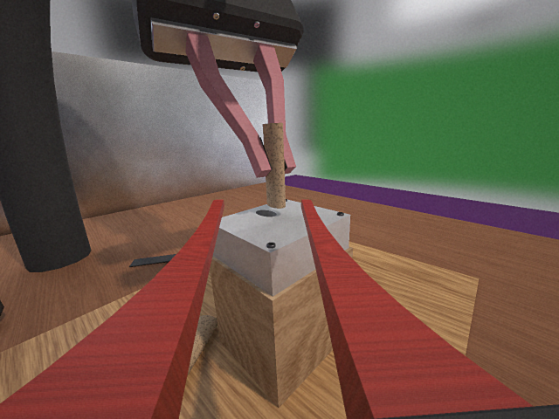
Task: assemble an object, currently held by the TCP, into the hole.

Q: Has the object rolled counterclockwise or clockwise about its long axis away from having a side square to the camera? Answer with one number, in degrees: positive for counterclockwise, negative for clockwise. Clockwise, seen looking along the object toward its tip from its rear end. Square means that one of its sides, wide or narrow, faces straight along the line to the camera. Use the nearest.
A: +27

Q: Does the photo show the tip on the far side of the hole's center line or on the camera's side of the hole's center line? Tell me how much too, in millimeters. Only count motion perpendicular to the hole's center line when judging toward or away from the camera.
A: Hard to tell from this view: probably between 11.0 mm to the camera's side and 0.0 mm. I'd look again from closer, or from another side.

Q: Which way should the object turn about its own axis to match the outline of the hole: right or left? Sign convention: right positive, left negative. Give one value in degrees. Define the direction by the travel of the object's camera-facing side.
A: +14

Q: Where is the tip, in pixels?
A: (276, 204)

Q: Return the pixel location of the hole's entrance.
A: (266, 213)

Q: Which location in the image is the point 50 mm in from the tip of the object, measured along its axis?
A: (273, 140)

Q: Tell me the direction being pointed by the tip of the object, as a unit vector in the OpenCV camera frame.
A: [0.04, 0.95, 0.30]

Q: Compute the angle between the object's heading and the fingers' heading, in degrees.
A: 34 degrees

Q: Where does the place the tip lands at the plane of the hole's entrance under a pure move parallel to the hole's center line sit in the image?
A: (276, 213)

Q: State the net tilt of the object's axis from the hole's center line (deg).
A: 0 degrees
